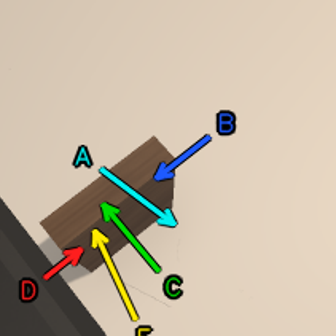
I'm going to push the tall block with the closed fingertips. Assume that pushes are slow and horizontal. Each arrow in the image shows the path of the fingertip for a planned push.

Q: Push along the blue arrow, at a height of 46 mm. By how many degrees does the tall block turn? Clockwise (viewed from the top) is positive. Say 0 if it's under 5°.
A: 0
